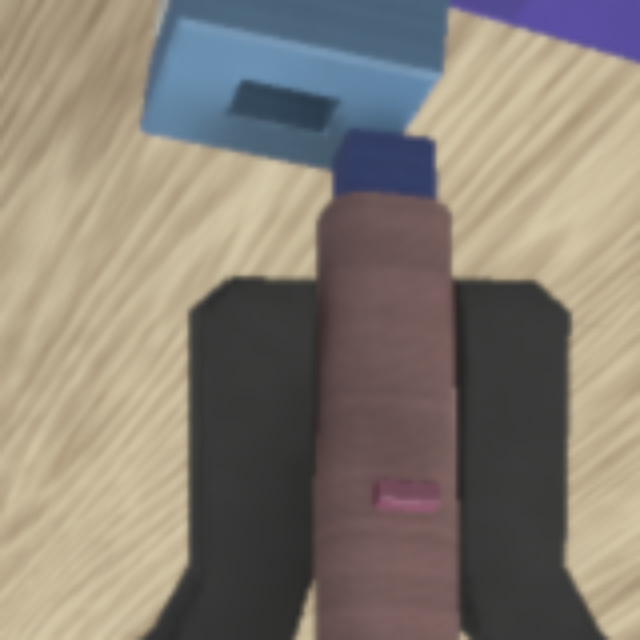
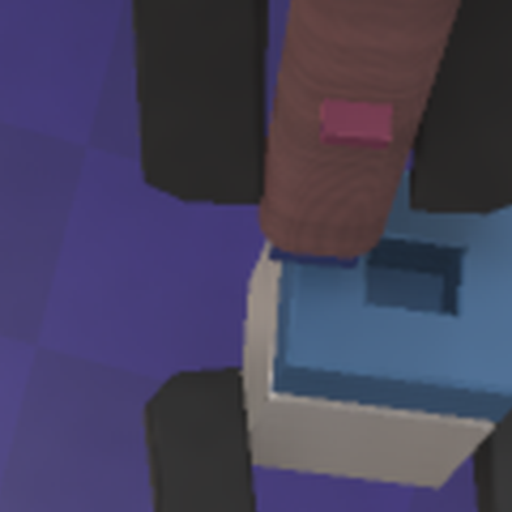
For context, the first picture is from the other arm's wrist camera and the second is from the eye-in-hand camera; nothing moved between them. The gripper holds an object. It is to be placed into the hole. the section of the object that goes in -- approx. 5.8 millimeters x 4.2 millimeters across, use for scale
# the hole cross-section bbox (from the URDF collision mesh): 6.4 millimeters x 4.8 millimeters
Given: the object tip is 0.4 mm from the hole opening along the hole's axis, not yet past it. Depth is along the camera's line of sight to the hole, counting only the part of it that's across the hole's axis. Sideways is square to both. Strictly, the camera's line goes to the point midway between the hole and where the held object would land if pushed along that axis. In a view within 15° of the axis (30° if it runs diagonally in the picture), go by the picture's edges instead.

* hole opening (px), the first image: x=283, y=108
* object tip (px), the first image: x=383, y=146
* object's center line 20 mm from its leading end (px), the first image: x=384, y=441
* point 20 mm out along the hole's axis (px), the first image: x=247, y=404
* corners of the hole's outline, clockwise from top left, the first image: x=241, y=80, x=341, y=101, x=322, y=135, x=226, y=116
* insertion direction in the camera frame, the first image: [0.12, -0.94, 0.32]
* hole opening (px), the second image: x=414, y=273
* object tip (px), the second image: x=314, y=236
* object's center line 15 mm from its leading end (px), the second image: x=340, y=131
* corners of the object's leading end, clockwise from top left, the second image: x=273, y=202, x=359, y=210, x=355, y=270, x=268, y=262
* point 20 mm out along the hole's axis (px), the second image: x=501, y=137
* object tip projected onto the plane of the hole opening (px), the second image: x=313, y=239
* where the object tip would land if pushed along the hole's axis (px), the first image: x=383, y=141
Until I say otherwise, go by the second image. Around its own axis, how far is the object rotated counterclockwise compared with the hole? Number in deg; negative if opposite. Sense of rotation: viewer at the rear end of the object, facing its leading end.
0
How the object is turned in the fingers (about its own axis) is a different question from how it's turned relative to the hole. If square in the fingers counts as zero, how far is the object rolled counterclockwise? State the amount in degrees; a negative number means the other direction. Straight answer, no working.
-1
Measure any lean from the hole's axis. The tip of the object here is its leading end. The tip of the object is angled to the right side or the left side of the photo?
It is angled to the right side.
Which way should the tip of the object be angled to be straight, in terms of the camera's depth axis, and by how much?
Toward the camera, 3°
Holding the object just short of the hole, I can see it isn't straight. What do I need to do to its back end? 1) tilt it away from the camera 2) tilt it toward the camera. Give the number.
1
